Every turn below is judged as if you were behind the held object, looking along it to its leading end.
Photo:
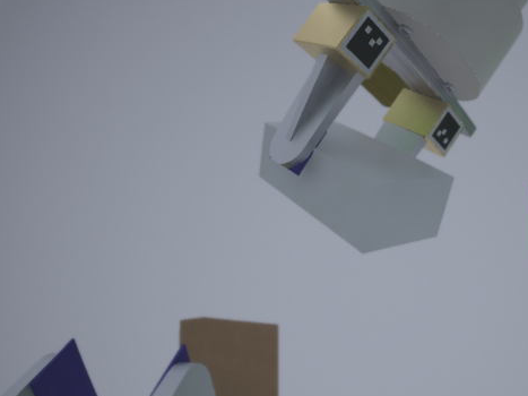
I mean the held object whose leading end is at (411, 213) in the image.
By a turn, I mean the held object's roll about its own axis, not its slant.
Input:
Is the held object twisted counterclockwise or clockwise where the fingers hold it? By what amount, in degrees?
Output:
Clockwise, 30.0°
